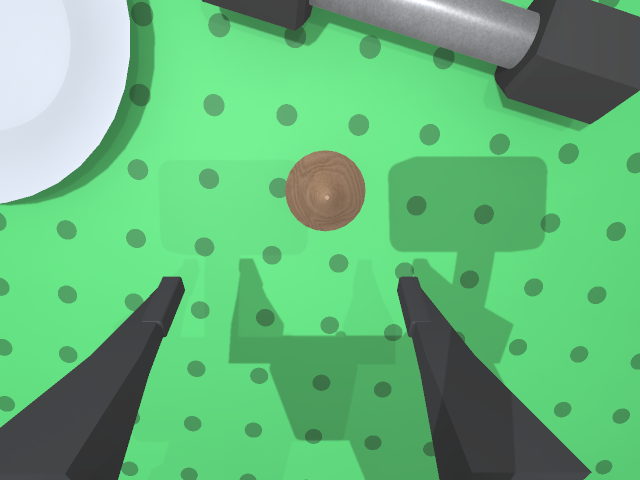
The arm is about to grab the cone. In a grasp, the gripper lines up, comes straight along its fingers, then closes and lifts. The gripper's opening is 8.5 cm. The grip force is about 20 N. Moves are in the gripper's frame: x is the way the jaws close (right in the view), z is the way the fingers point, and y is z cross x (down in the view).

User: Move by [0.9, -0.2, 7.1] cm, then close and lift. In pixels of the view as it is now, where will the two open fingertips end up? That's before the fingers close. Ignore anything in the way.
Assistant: [237, 191] and [391, 192]

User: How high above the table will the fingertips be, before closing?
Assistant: 0.6 cm

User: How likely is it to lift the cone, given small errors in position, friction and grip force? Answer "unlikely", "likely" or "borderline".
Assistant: borderline
